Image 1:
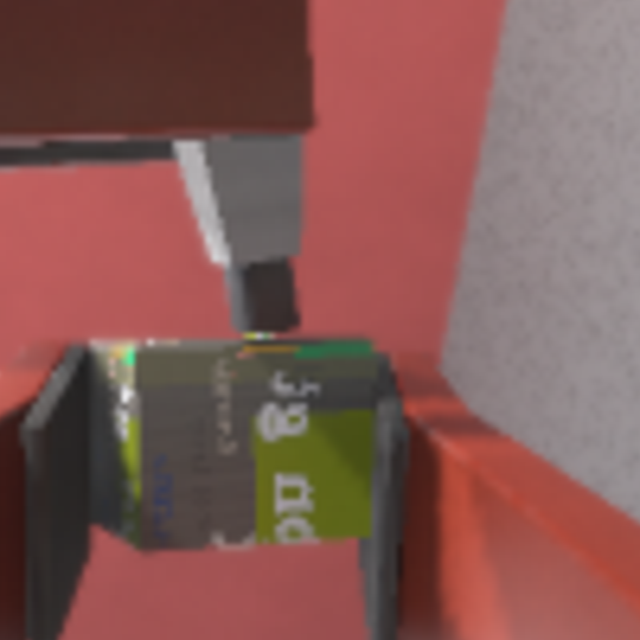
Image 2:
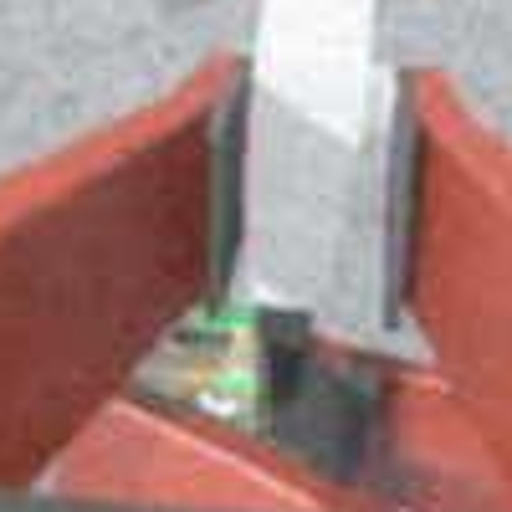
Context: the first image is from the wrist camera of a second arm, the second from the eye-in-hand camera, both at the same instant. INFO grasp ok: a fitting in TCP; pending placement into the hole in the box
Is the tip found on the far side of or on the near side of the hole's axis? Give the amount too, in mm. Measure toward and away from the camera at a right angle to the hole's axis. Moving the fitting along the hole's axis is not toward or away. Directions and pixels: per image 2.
near side, 1 mm
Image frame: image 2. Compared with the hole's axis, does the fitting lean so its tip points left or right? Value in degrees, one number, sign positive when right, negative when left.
-5
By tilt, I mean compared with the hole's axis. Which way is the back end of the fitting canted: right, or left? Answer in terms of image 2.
It's canted right.
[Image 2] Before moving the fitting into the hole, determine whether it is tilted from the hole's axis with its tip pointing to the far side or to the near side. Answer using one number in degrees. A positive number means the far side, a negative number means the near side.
9
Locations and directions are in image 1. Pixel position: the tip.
[266, 329]
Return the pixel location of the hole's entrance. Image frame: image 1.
[234, 338]
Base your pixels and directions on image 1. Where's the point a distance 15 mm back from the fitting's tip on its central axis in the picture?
[242, 165]
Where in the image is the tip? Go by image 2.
[281, 335]
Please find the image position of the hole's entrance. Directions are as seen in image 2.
[203, 336]
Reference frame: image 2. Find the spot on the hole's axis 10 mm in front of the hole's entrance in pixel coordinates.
[203, 269]
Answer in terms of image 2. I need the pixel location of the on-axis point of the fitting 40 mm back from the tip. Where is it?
[315, 63]
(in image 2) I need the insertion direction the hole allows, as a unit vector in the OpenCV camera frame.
[-0.04, 0.97, 0.26]
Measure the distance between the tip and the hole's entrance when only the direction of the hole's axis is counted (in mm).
1 mm
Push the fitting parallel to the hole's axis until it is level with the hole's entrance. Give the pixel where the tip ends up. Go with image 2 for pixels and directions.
[281, 340]
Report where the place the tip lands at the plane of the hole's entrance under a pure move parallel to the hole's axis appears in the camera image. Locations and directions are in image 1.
[267, 338]
